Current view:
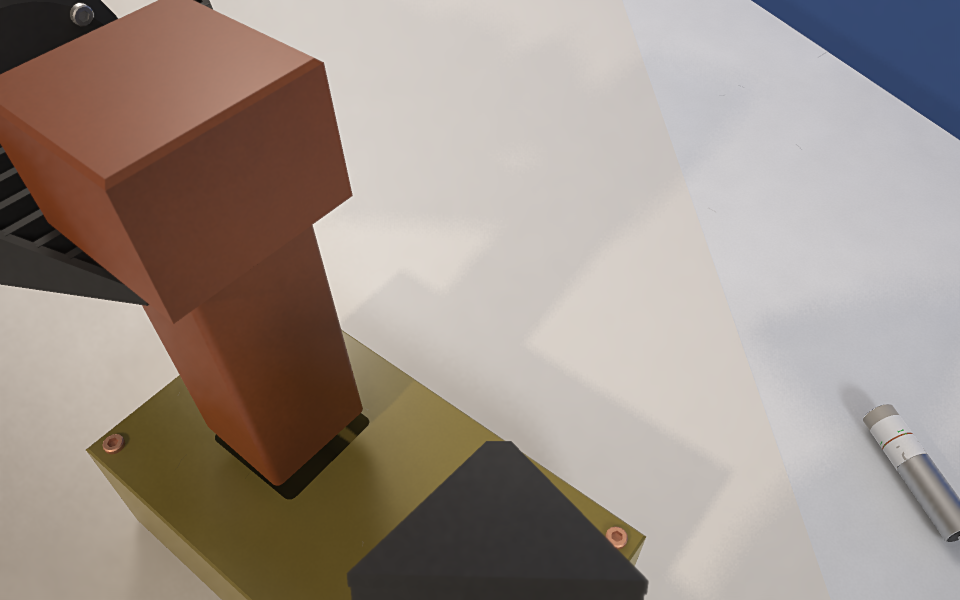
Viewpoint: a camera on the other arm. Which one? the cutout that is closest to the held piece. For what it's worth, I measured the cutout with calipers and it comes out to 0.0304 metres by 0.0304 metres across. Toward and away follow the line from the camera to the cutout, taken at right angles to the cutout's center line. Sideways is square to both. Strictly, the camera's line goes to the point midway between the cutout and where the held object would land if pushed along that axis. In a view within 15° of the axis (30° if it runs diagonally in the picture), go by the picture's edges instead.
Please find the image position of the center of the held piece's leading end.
[285, 415]

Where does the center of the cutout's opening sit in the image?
[292, 429]

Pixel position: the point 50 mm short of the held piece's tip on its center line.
[231, 284]

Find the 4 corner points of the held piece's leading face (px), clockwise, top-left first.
[204, 423], [291, 352], [365, 408], [277, 488]

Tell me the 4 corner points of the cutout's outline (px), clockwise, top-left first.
[211, 437], [295, 364], [372, 421], [290, 502]

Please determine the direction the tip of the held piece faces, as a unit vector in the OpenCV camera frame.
[0.05, 0.67, 0.74]

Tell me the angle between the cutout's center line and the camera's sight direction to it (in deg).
33°

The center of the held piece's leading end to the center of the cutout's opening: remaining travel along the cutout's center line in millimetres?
8.4 mm

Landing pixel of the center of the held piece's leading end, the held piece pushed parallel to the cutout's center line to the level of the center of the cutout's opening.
[290, 432]

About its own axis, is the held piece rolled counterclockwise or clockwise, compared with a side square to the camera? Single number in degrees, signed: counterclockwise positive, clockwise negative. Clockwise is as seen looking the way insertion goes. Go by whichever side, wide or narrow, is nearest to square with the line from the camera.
23

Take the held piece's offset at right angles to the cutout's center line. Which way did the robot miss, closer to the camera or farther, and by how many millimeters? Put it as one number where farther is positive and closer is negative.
-0.8 mm

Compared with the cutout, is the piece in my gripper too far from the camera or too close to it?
It's too close to the camera.

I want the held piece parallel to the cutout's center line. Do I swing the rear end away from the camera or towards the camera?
Towards

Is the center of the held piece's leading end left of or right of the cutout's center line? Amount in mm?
Left, 0.8 mm

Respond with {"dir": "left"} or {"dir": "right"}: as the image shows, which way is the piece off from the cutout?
{"dir": "left"}

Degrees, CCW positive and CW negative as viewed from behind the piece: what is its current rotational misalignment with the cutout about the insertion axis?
-2°

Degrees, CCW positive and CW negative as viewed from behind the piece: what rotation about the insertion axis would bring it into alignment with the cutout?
2°

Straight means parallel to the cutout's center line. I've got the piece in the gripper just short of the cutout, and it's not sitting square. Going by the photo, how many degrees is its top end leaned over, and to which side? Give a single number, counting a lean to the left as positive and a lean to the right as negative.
2°

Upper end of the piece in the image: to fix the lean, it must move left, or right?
right
